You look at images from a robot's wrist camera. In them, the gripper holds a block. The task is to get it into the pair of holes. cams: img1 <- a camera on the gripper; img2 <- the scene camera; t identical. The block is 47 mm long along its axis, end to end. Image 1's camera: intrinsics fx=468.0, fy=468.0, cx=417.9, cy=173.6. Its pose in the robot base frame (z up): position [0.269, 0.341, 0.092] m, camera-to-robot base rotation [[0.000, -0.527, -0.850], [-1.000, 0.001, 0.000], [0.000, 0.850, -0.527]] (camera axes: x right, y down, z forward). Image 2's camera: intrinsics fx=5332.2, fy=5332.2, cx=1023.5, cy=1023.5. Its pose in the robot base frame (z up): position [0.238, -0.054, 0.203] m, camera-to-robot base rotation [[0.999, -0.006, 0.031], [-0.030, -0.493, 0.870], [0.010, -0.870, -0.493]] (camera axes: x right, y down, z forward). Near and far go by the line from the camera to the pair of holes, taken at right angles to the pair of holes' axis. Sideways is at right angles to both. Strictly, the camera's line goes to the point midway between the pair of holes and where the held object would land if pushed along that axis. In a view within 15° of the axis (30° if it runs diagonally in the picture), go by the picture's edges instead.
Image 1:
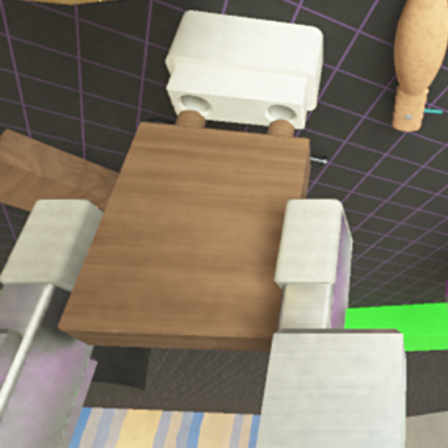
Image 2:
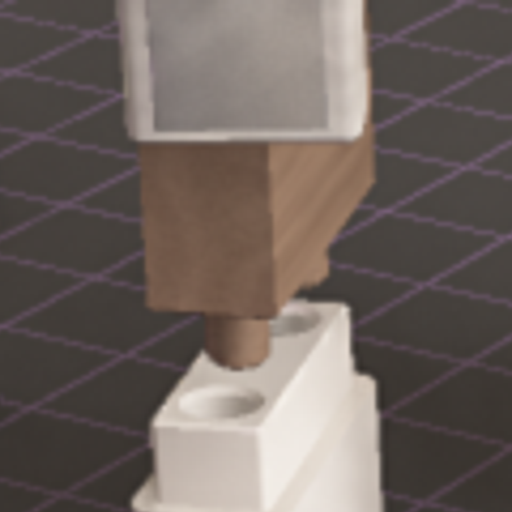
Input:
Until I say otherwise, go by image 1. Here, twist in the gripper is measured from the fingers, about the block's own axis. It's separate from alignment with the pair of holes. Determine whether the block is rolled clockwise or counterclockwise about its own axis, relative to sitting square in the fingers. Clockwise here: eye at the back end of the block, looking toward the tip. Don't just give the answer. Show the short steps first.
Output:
Across its tip, its midline runs from [180, 114] to [294, 126]
Square in the fingers, that would run from [183, 120] to [293, 120]
So it's rolled about 10° clockwise
Answer: Clockwise
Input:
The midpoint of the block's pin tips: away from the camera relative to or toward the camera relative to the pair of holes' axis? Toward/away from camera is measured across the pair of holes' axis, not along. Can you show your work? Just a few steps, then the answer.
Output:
Image 1: tip at [238, 120], pair of holes at [238, 110]
Image 2: tip at [268, 319], pair of holes at [251, 360]
Let g be the gap along the axis, d the offset away from image 1's camera, and s the offset to the right in image 1
s ≈ 0.5 mm
In image 1 it looks 2.2 mm out along the axis: 0.8 g + 0.59 d = 2.2
In image 2 it looks 1.7 mm across the axis (right is positive): -0.84 d - 0.54 s = 1.7
Solving: g = 4.5 mm, d = -2.3 mm
Answer: Toward
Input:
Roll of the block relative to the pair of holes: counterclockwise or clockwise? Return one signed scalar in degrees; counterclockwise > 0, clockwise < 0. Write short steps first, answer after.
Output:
Across its tip, its midline runs from [180, 114] to [294, 126]
Matched to the pair of holes, that would run from [180, 114] to [294, 126]
So it's rolled about 0°
Answer: 0
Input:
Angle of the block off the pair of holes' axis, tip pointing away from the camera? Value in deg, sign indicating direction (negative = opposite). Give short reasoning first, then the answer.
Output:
Tip at [238, 120]
30 mm back along its center line: [205, 246]
If it were straight, that would be at [205, 247]
The difference has a component of 0.8 px toward the camera
At about 1.96 px/mm, that's 0.8 / 1.96 = 0.4 mm
Its back end leans asin(0.4 / 30) = 1° that way, so its tip points away from the camera
Answer: 1
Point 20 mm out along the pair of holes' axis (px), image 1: [219, 185]
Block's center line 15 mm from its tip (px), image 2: [260, 155]
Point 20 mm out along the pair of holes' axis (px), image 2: [237, 143]
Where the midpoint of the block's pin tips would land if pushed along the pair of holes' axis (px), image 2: [271, 366]
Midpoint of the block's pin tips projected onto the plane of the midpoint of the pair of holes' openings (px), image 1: [242, 105]
